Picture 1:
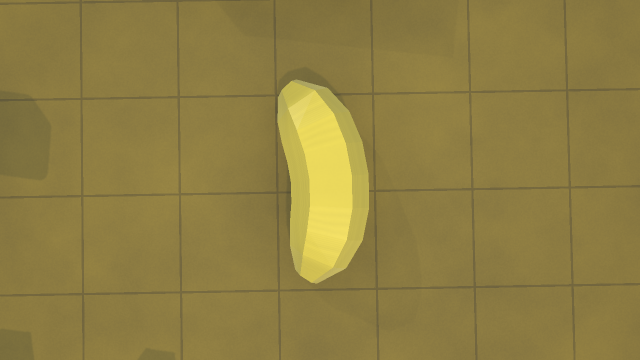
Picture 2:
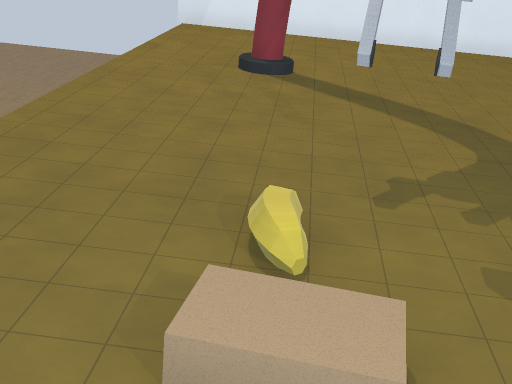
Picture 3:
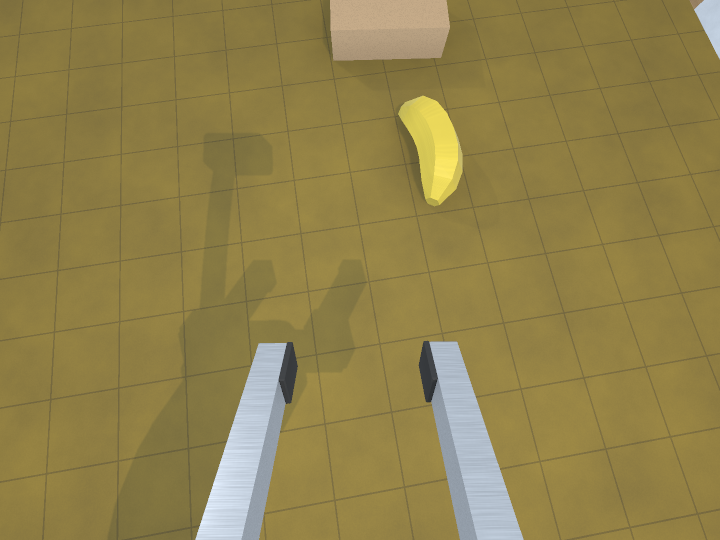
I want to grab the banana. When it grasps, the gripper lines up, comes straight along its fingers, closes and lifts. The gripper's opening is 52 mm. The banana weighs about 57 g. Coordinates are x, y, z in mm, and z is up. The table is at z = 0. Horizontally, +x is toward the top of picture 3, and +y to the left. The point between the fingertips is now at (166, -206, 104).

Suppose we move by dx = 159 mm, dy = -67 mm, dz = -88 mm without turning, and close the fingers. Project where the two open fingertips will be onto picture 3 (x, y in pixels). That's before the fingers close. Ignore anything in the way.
(408, 145) and (471, 145)

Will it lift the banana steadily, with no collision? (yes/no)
yes

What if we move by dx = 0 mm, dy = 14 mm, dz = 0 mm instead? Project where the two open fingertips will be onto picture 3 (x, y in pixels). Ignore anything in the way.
(262, 353) and (387, 352)

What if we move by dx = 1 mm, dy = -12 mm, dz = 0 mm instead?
(324, 350) and (449, 349)

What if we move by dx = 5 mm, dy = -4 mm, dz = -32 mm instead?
(316, 340) and (415, 340)

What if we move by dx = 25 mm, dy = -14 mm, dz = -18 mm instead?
(333, 298) and (438, 298)

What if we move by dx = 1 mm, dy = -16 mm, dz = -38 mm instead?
(339, 347) and (435, 347)

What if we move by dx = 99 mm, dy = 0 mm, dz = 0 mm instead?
(305, 143) and (411, 143)

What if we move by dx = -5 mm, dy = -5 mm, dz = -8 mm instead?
(310, 365) and (429, 364)

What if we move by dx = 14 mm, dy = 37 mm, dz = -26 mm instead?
(234, 322) and (336, 321)
